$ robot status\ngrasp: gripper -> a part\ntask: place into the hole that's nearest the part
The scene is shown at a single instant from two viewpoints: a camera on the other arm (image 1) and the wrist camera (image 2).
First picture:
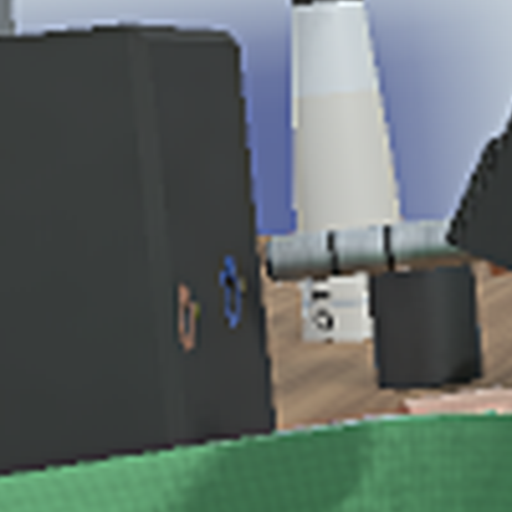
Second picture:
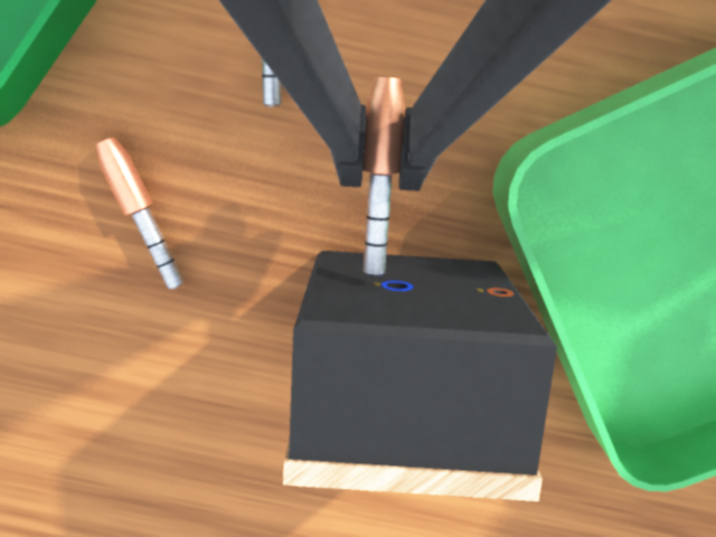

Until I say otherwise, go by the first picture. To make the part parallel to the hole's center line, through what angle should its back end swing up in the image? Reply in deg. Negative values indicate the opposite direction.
-0.7

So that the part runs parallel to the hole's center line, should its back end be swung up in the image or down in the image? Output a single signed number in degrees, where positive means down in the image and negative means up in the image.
0.7

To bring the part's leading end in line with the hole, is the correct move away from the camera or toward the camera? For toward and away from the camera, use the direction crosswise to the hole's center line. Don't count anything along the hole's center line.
toward

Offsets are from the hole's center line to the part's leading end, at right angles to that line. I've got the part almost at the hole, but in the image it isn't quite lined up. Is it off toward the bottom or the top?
top

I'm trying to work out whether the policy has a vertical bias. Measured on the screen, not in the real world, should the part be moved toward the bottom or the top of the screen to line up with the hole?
Bottom
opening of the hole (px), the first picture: (231, 291)
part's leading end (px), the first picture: (267, 260)
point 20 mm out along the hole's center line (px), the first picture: (380, 278)
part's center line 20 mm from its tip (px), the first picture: (413, 245)
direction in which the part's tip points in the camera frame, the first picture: [-0.98, 0.11, 0.13]
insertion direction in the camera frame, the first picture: [-0.99, 0.10, 0.13]
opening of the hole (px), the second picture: (397, 285)
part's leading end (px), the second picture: (373, 274)
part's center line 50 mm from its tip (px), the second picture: (386, 96)
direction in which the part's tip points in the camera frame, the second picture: [-0.06, 0.96, 0.29]
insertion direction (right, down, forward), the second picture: [-0.06, 0.96, 0.27]
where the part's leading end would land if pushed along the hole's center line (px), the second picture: (372, 287)
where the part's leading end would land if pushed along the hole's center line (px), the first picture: (238, 263)

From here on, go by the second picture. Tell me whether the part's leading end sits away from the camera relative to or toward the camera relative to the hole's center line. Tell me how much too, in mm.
toward, 3.4 mm

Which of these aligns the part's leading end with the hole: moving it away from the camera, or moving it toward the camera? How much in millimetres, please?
away, 3.4 mm
